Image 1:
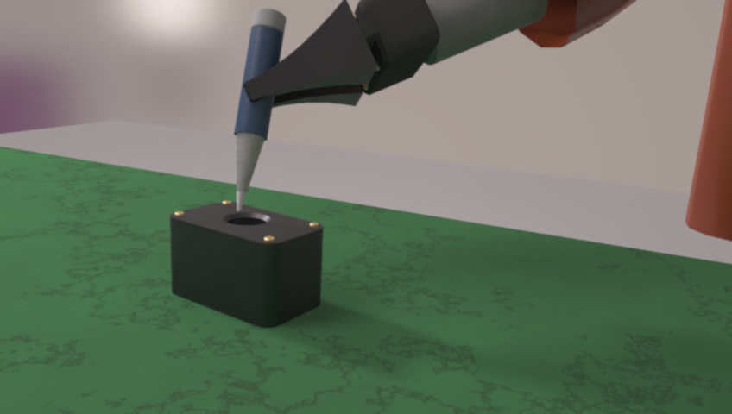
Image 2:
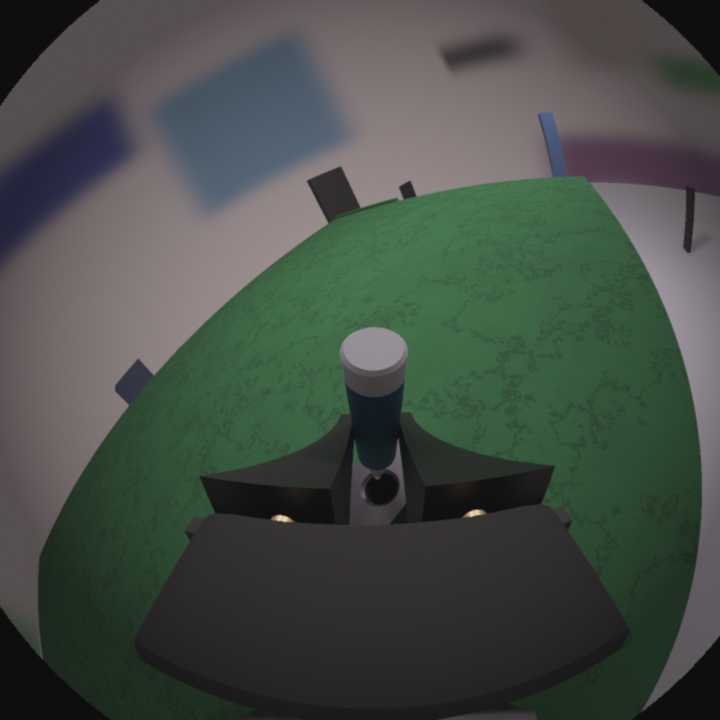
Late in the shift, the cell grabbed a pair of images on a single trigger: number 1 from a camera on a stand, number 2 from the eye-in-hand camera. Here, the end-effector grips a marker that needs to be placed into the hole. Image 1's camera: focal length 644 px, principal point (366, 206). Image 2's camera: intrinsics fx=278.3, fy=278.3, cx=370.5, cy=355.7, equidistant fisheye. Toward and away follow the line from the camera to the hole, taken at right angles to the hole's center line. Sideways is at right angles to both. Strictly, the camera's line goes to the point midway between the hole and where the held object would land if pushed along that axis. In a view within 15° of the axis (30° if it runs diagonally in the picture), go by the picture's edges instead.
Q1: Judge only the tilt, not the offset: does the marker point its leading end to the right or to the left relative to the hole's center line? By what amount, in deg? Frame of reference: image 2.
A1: left, 11 degrees
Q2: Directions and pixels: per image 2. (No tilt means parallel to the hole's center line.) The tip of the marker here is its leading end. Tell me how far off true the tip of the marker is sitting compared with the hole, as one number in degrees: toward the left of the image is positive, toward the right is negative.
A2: 11°
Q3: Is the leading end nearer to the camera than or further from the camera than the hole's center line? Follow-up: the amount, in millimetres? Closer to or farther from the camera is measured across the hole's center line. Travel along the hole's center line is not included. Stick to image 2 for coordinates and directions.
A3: further, 3.2 mm
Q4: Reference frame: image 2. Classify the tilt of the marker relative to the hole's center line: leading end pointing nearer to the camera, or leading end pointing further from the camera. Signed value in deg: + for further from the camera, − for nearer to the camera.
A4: 19
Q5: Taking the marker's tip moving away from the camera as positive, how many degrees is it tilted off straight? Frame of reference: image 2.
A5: 19°
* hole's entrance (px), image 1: (247, 218)
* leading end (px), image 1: (238, 211)
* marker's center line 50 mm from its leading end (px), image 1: (254, 115)
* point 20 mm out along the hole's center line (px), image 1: (247, 180)
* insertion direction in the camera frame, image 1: [-0.05, 0.97, 0.25]
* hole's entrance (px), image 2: (379, 487)
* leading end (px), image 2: (377, 478)
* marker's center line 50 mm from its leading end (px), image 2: (376, 441)
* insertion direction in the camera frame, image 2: [0.38, 0.71, 0.59]
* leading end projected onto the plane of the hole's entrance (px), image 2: (379, 480)
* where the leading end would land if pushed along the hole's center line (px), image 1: (238, 218)
